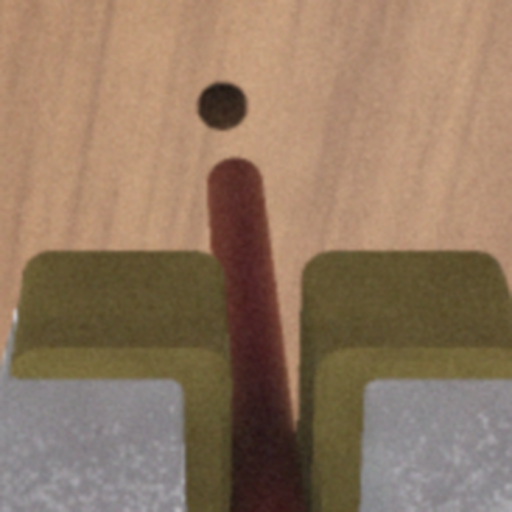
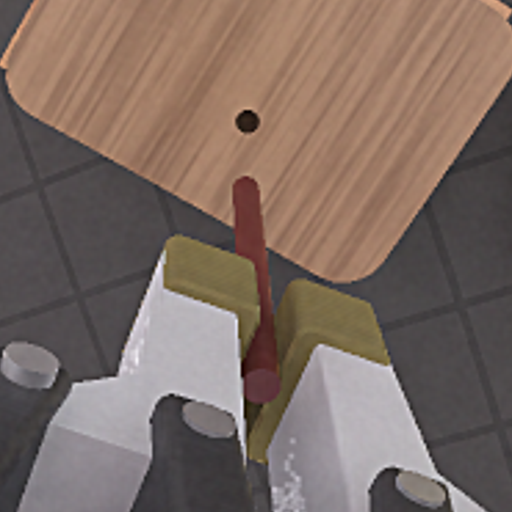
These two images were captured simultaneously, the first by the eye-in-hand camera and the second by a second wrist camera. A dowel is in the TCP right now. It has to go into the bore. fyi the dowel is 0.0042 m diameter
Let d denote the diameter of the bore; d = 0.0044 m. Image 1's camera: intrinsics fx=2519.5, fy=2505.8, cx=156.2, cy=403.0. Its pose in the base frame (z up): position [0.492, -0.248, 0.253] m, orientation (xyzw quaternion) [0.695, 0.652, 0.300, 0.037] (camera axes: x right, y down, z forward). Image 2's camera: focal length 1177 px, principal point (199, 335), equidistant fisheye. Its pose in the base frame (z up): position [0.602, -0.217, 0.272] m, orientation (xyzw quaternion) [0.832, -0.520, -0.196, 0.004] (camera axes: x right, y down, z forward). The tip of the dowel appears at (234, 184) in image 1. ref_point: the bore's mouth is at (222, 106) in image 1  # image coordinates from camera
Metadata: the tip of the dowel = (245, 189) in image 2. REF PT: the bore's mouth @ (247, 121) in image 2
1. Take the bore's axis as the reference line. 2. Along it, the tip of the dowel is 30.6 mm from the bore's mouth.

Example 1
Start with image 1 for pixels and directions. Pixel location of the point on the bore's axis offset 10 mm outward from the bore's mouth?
(225, 143)

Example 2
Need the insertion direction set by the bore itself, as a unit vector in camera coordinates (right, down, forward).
[0.00, -0.41, 0.91]

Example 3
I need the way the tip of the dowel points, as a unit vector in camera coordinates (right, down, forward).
[0.00, -0.39, 0.92]

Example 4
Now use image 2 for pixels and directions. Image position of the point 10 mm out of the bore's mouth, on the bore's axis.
(250, 135)

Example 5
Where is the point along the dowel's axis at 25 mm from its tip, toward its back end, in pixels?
(250, 246)

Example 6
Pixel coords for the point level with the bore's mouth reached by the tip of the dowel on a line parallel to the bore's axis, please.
(239, 139)

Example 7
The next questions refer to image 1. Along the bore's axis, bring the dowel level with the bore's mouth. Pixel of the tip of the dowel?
(224, 65)

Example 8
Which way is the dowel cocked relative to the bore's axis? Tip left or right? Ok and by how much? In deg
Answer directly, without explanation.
0°

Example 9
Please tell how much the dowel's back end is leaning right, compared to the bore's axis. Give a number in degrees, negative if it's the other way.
0

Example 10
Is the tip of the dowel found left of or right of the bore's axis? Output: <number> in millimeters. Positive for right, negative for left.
0.5

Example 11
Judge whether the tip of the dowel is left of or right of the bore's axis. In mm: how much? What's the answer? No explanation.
0.5 mm right

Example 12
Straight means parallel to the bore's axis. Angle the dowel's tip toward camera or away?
toward

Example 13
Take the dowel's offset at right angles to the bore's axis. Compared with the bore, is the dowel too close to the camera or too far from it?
Too close

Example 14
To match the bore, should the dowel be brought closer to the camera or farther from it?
Farther

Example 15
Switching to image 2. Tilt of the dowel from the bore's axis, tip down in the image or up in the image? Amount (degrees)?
1° up
